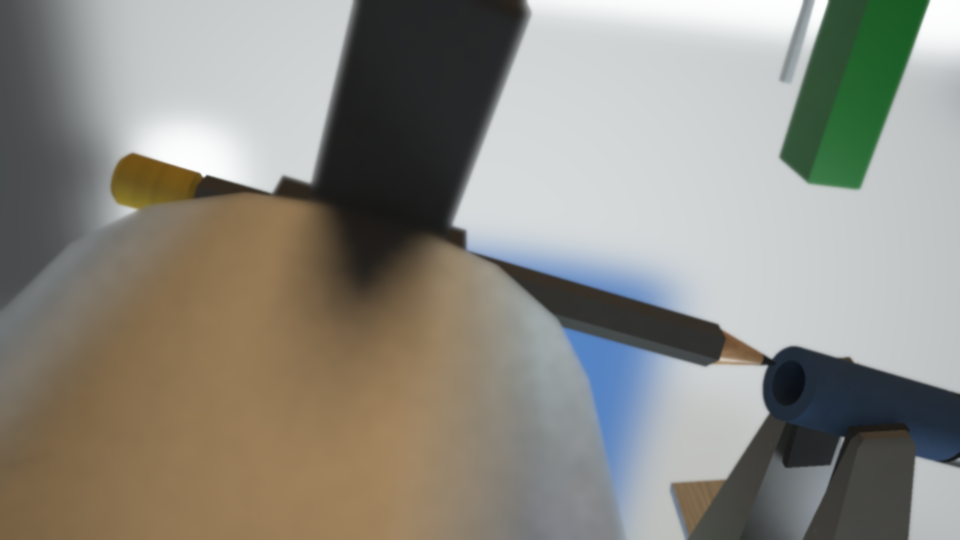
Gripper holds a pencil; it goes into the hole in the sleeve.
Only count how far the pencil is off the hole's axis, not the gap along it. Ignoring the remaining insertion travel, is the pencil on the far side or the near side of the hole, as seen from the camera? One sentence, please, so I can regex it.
It is on the near side.

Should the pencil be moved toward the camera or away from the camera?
away from the camera

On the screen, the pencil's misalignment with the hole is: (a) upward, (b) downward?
(a) upward

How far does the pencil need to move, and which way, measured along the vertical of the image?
3.1 mm toward the bottom

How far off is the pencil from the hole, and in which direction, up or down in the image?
3.1 mm up
